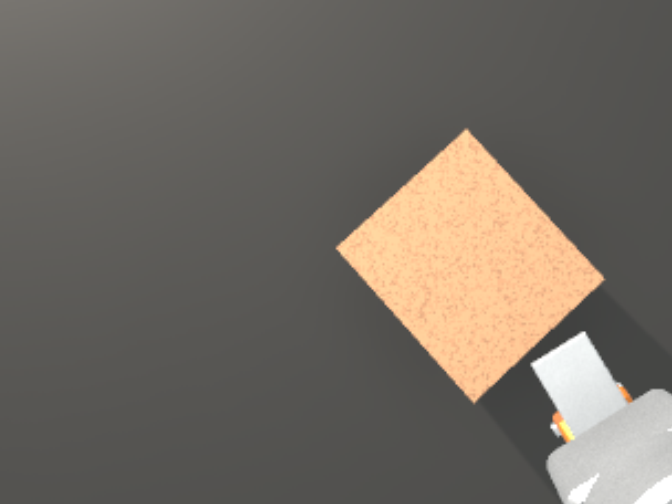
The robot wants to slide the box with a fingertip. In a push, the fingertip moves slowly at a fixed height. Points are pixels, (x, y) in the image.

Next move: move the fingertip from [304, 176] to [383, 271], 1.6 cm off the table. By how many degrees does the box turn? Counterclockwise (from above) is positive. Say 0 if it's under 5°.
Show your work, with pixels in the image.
In the image, it goes mostly down.
The center of mass is at [467, 262].
The push's line passes left of the center of mass.
Pushing down, left of the center of mass, turns it counterclockwise.
Answer: 35
